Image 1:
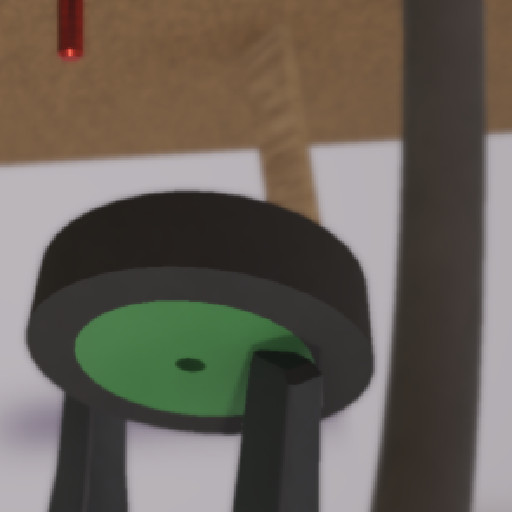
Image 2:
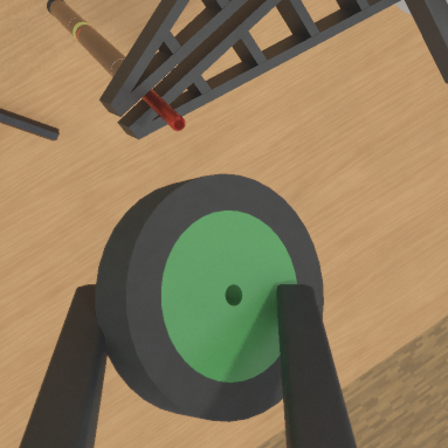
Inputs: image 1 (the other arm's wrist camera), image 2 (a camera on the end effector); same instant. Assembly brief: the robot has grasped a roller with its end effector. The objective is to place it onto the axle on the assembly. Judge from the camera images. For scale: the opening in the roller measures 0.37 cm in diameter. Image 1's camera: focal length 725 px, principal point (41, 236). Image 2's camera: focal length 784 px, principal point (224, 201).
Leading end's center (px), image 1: (195, 290)
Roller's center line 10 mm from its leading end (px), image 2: (229, 295)
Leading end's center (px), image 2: (197, 296)
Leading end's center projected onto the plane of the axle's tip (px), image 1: (190, 105)
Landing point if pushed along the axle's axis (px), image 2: (157, 238)
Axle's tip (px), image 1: (70, 58)
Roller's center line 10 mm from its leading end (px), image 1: (190, 356)
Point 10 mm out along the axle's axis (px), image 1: (71, 145)
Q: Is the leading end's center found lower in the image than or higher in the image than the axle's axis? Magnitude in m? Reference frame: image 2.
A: Lower, 0.0242 m
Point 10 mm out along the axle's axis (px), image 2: (195, 140)
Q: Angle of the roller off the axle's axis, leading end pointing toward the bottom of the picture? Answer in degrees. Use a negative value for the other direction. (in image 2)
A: 25
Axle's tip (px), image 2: (179, 124)
